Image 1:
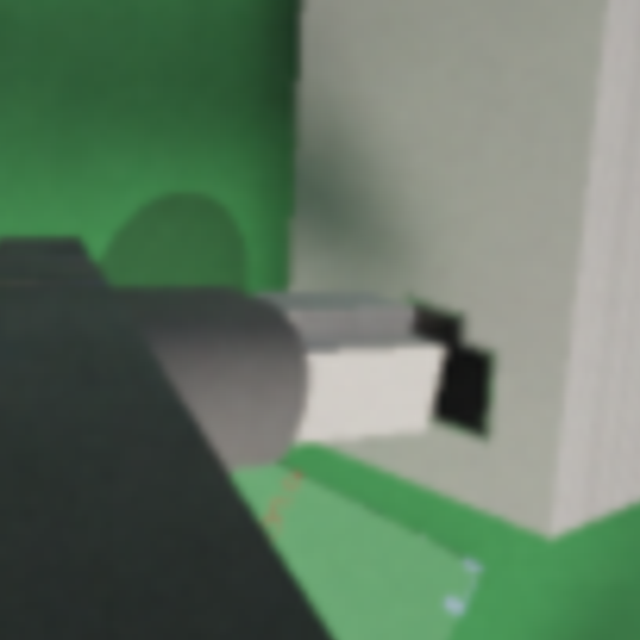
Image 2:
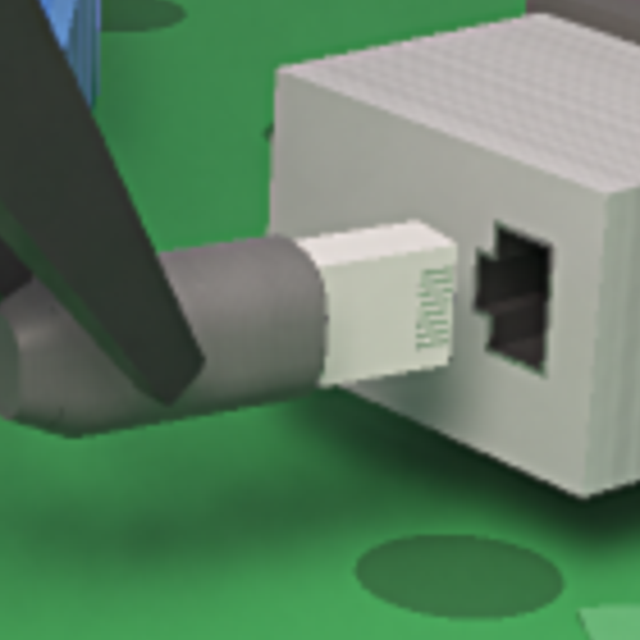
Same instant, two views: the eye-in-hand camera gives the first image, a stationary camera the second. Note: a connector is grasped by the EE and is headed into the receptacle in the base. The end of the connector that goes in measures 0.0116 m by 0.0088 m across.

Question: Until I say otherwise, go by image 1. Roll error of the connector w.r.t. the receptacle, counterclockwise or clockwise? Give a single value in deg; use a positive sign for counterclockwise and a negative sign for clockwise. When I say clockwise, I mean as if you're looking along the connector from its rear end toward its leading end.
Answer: -1
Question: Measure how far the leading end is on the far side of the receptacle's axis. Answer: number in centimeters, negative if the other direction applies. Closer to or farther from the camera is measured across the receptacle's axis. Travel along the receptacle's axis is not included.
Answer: -0.27
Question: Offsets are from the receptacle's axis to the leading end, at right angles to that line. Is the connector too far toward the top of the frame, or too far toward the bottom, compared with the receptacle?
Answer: Too far toward the top
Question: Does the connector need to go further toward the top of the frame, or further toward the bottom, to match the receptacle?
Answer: Further toward the bottom
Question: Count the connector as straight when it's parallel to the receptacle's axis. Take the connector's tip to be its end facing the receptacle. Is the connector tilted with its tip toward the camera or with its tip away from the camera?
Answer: It's tilted 5° with its tip away from the camera.
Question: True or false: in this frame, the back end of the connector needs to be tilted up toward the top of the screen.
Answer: False
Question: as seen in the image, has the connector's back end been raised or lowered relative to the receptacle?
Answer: it's been raised.
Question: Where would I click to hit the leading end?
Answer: x=378, y=366
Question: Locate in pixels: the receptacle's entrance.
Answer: x=430, y=376
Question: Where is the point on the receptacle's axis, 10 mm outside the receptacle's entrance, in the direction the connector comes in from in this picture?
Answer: x=344, y=403
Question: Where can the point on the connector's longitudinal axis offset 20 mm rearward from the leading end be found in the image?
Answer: x=189, y=379
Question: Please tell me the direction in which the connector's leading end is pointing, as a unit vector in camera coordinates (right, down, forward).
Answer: [0.79, -0.05, 0.61]
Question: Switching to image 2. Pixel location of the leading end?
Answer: x=435, y=292
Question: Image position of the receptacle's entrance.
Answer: x=520, y=299
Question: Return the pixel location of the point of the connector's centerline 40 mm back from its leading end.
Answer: x=45, y=357
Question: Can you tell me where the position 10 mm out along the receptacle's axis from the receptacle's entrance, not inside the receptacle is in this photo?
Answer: x=440, y=320
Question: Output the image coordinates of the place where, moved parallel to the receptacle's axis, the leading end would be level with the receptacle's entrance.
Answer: x=498, y=275
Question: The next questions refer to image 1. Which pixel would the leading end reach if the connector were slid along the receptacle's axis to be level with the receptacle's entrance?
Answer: x=446, y=345
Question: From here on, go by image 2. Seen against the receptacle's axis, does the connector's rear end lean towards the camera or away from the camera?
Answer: away
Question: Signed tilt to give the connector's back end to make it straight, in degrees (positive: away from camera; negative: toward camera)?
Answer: -9°
